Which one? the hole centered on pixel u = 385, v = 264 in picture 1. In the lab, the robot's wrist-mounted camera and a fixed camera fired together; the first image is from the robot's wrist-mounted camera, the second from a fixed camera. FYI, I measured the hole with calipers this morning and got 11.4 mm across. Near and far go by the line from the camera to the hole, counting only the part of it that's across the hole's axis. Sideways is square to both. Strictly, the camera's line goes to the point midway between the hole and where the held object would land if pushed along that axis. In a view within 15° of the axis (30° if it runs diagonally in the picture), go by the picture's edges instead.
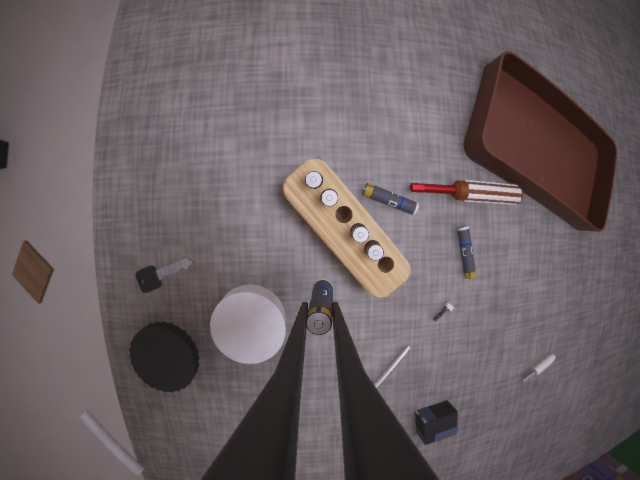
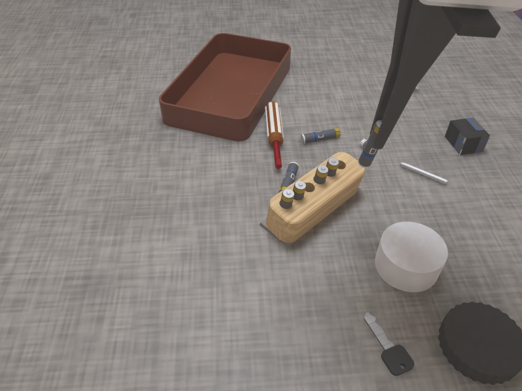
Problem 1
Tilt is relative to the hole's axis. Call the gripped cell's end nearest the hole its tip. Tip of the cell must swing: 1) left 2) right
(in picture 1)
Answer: 1

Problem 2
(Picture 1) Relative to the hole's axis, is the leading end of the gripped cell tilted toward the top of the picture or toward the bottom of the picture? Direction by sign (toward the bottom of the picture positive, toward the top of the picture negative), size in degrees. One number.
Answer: -1

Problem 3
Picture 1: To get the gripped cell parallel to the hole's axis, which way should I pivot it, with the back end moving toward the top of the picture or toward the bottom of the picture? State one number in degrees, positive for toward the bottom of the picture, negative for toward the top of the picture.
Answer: -1
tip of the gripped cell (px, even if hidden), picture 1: [323, 288]
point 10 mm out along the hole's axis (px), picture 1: [388, 268]
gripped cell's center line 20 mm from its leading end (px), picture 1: [321, 302]
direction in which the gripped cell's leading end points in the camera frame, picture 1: [0.05, -0.18, 0.98]
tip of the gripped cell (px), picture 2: [364, 163]
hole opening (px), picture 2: [340, 164]
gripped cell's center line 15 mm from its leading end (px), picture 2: [370, 151]
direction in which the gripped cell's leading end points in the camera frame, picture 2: [-0.13, 0.58, 0.80]
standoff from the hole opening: 48.5 mm
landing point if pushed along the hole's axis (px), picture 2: [348, 200]
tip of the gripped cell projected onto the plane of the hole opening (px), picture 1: [323, 266]

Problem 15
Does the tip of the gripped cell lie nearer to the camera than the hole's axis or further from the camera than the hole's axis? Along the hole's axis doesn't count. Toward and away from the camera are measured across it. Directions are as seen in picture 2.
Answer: nearer
